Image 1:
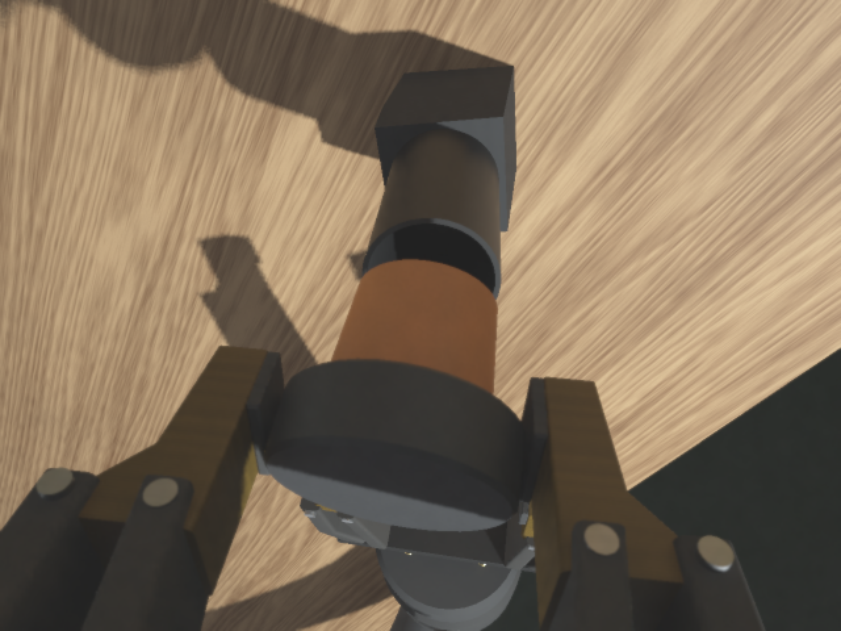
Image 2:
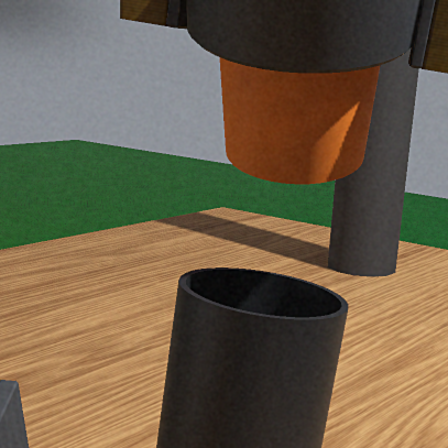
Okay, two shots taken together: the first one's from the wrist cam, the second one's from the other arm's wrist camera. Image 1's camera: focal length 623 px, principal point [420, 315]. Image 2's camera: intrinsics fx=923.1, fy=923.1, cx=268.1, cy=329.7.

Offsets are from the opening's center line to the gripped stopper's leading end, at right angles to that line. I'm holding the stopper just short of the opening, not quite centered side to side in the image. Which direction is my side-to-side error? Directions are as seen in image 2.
Rightward.

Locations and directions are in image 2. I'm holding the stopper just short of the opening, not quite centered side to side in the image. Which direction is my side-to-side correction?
Leftward.

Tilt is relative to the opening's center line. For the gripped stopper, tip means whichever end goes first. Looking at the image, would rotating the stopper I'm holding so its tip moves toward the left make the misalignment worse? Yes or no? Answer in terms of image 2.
No

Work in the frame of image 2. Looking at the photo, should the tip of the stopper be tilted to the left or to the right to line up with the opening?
To the left.

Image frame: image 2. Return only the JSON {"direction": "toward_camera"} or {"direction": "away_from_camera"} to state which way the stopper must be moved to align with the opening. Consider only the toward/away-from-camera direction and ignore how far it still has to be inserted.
{"direction": "toward_camera"}

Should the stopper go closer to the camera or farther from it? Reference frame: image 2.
Closer

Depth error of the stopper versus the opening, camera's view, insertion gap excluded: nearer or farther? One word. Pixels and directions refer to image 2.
farther

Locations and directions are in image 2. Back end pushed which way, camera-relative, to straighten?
Away from the camera.

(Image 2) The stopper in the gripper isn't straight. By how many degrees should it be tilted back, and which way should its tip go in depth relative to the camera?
19°, tip toward the camera

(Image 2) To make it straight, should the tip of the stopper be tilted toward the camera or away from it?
The tip should be tilted 19° toward the camera.
